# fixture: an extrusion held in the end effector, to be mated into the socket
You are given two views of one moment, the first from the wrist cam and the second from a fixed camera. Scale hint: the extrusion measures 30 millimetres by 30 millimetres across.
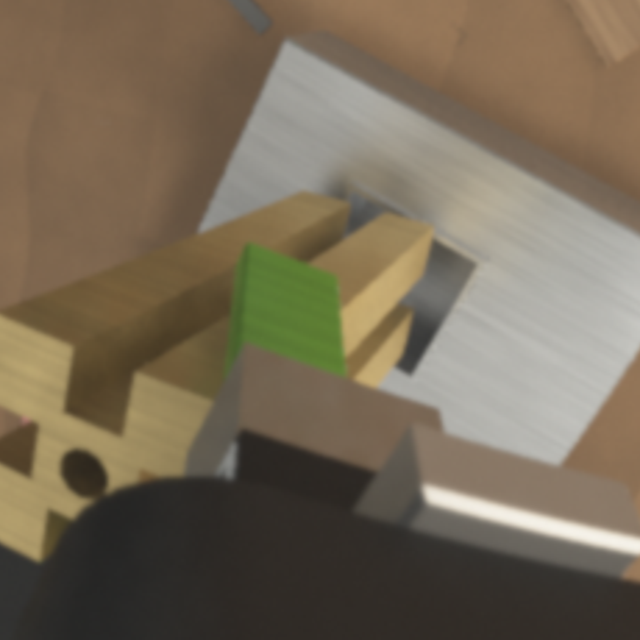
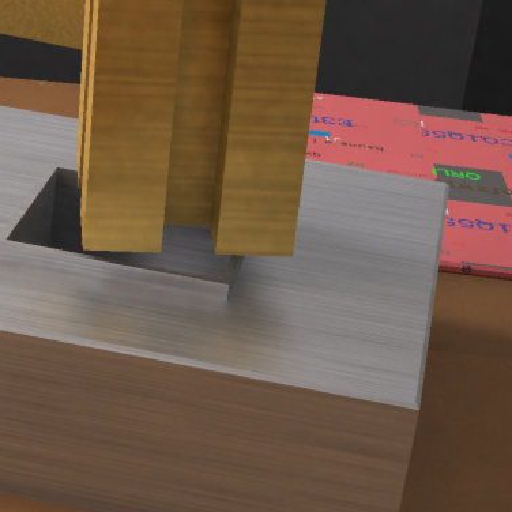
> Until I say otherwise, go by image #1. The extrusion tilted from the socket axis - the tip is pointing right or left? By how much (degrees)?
4 degrees left

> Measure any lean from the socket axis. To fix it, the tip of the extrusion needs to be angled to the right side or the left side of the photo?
It needs to be angled to the right side.

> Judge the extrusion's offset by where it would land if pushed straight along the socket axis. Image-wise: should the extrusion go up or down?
Down

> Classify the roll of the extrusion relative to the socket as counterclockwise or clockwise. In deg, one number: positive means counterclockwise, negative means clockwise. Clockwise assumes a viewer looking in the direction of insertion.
+15

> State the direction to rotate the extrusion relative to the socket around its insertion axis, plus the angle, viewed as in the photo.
clockwise, 15°

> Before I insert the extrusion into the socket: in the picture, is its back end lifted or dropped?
Lifted

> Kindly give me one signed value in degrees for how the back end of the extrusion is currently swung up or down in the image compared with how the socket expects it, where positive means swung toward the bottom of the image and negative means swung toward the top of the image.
-5°

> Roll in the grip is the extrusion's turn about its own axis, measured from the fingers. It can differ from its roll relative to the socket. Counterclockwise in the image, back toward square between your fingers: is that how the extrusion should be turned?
No

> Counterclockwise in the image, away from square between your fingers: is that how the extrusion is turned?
Yes

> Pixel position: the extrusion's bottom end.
x=353, y=272

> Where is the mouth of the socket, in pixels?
x=382, y=286

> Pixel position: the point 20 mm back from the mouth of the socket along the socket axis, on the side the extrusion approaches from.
x=352, y=315

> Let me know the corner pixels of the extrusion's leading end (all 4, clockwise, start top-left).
x=303, y=190, x=435, y=225, x=402, y=354, x=275, y=315

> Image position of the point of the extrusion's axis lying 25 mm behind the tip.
x=318, y=299

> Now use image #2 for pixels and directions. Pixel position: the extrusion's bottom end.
x=179, y=203

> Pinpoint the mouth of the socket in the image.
x=134, y=220

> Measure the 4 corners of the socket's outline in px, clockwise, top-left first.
x=57, y=167, x=253, y=202, x=221, y=279, x=5, y=239

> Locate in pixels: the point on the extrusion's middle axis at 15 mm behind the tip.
x=188, y=112

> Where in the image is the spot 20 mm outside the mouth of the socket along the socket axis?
x=149, y=94

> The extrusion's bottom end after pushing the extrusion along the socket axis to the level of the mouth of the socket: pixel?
x=176, y=230

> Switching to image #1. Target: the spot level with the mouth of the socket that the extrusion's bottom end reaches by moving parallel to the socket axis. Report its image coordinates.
x=359, y=266
